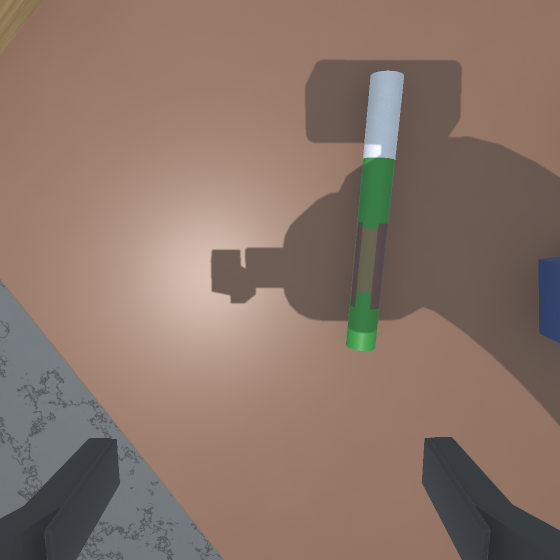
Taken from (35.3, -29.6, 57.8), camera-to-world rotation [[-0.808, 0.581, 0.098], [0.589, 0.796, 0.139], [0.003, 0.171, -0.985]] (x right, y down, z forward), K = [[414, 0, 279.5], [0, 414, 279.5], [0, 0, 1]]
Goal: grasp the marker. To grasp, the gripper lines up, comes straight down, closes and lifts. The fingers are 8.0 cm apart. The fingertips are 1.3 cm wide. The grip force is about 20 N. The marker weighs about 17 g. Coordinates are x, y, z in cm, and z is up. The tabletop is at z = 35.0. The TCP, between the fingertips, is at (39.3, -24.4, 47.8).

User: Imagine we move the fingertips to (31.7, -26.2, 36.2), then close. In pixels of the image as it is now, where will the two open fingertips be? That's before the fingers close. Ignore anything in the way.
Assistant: (296, 221) and (451, 220)

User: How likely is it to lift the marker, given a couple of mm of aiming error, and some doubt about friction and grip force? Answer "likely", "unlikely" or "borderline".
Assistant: borderline
